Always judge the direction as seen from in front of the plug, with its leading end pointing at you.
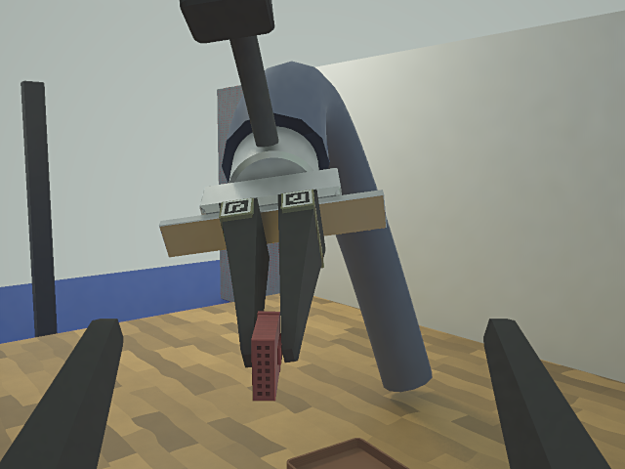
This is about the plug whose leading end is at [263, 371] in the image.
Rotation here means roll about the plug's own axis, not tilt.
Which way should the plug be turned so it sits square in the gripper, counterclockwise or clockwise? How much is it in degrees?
Counterclockwise, 8 degrees
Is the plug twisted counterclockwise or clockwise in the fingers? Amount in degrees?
Clockwise, 8 degrees
